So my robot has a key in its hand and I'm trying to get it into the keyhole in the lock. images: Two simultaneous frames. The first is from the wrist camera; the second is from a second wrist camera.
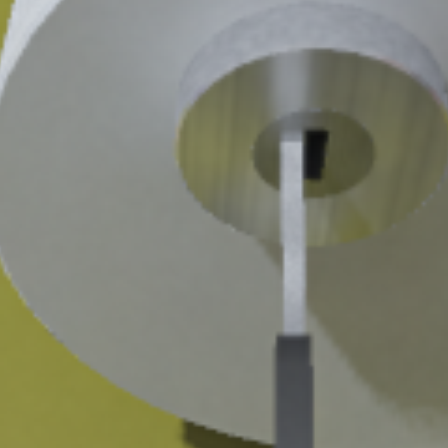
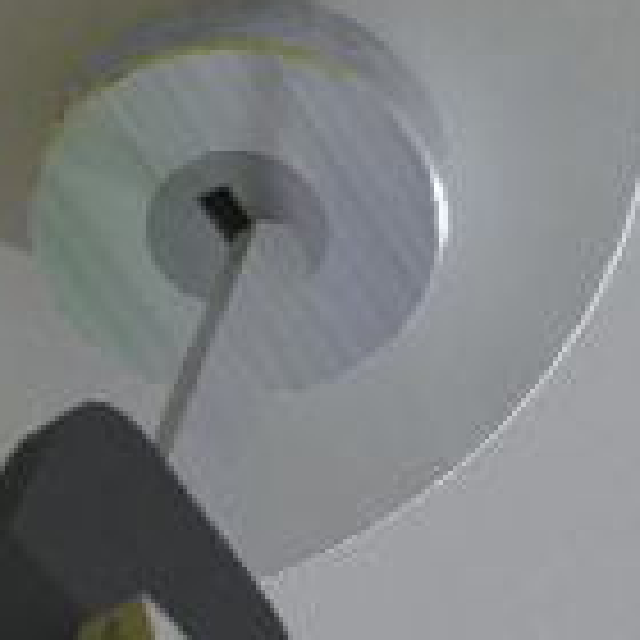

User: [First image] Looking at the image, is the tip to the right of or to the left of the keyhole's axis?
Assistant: left

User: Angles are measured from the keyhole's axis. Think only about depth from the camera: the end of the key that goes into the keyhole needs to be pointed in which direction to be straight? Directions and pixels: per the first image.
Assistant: Away from the camera

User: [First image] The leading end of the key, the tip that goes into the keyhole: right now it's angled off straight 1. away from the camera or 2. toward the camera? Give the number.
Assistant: 2

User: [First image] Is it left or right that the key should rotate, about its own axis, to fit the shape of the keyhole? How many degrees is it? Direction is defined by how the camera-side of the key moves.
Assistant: 6° right

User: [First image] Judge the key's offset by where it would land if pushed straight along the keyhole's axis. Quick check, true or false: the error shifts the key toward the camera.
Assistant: True

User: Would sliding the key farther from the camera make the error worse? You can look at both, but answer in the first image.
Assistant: No
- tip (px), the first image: [292, 139]
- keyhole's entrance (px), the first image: [313, 154]
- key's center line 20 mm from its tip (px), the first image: [293, 307]
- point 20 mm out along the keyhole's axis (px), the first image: [319, 305]
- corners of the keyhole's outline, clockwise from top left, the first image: [305, 128], [329, 129], [321, 180], [298, 179]
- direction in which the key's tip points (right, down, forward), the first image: [0.00, -0.79, 0.62]
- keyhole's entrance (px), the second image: [237, 230]
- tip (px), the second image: [283, 243]
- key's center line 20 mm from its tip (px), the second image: [216, 441]
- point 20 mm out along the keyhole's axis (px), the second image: [184, 460]
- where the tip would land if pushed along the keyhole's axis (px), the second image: [284, 240]
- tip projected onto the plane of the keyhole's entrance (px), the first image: [292, 137]
